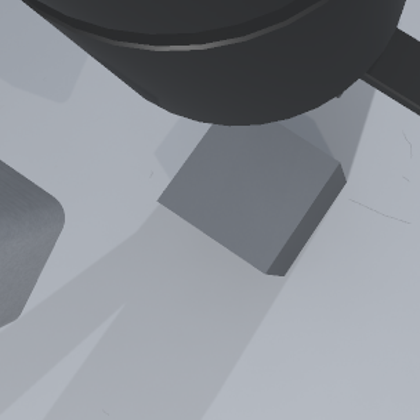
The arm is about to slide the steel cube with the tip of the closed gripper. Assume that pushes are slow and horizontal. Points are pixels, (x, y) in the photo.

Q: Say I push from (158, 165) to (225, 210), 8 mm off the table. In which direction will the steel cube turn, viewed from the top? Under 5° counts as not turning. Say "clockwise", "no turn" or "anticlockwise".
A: anticlockwise
